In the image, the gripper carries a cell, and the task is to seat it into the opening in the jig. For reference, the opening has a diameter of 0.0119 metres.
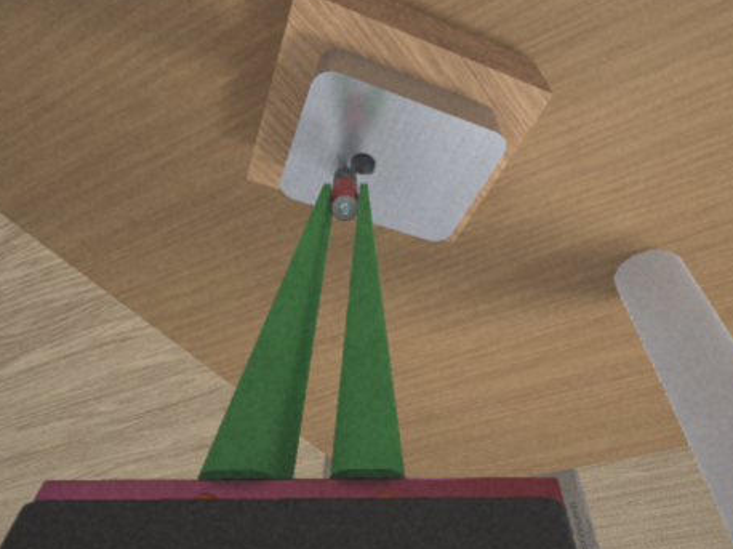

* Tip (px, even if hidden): (345, 177)
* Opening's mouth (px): (362, 164)
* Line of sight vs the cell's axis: 15°
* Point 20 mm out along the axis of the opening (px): (359, 191)
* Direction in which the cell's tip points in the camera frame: [-0.10, -0.31, 0.94]
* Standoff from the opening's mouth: 3.8 mm
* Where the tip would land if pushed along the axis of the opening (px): (345, 172)
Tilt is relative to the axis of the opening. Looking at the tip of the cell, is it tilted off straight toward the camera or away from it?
Away
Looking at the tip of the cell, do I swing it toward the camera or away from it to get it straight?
Toward
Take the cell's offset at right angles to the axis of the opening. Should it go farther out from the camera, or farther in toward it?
Farther in toward the camera, 5.4 mm.
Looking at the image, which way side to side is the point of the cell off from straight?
Left
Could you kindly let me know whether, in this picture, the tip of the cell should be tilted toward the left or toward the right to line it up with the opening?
The tip should be tilted toward the right.
